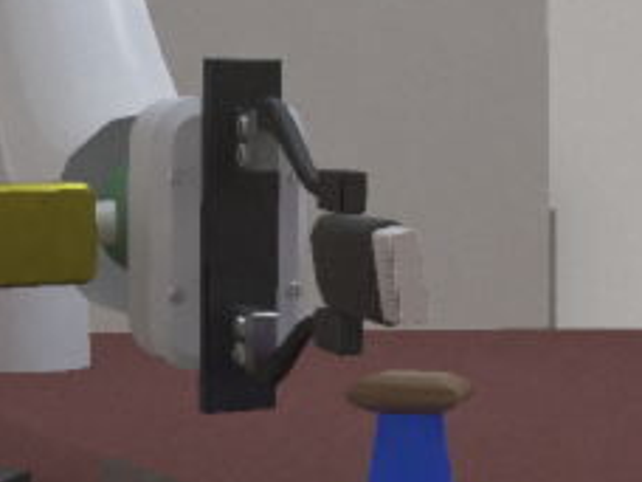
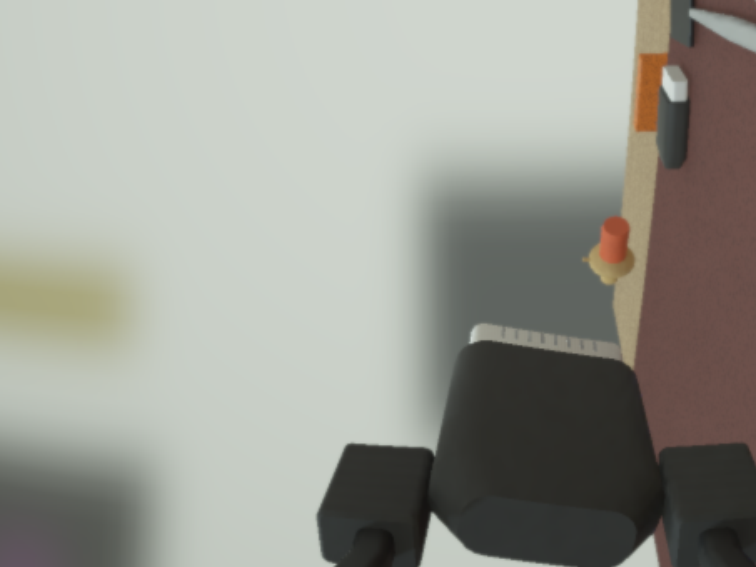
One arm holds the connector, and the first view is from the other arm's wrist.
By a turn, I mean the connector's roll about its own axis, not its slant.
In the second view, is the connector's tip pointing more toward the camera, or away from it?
Away
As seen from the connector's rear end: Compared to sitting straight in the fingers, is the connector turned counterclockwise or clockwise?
Clockwise
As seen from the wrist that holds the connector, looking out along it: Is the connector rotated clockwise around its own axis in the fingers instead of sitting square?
Yes
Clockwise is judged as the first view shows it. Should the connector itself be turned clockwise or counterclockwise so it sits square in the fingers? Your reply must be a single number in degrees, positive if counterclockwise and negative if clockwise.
-10
